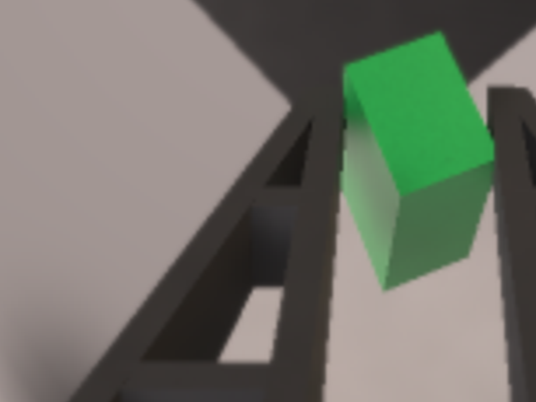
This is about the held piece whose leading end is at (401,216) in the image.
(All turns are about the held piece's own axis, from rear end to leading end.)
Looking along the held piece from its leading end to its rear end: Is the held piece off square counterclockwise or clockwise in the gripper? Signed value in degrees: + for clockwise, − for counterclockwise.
23
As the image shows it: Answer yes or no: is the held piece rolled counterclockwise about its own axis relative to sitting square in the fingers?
yes
